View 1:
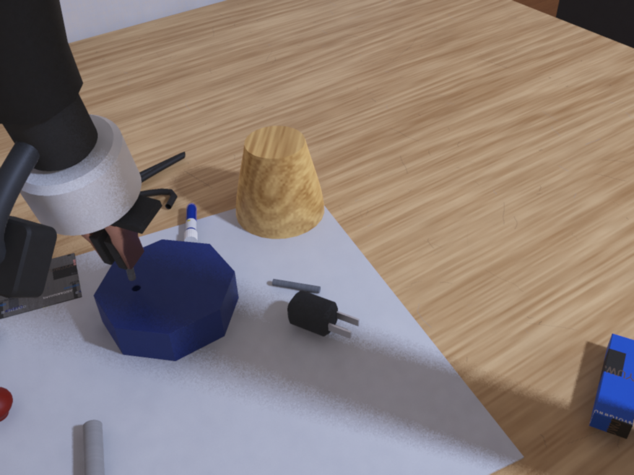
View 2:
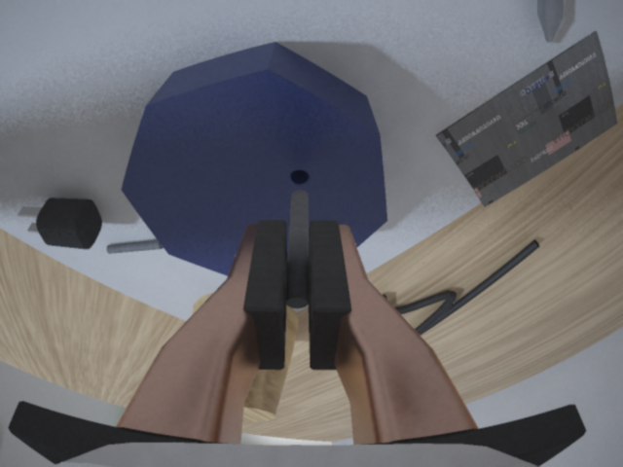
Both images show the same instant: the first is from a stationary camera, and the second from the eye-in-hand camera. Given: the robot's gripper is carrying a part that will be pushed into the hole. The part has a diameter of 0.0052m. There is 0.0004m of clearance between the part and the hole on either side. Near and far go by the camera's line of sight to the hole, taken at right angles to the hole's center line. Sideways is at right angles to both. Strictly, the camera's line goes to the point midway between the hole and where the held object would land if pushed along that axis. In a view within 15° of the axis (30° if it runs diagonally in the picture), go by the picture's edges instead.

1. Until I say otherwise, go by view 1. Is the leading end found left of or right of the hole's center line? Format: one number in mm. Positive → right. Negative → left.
-0.9
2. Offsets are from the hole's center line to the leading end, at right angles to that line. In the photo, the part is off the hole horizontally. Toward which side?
The left side
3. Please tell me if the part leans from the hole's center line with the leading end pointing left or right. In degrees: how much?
1 degree left
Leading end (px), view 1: [132, 278]
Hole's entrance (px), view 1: [136, 287]
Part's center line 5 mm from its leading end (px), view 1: [130, 273]
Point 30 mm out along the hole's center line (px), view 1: [127, 256]
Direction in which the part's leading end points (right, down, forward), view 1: [0.02, 0.77, 0.64]
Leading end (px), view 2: [300, 196]
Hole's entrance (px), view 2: [299, 178]
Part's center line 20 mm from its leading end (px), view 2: [298, 248]
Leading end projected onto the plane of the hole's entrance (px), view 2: [300, 175]
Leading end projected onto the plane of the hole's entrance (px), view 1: [135, 288]
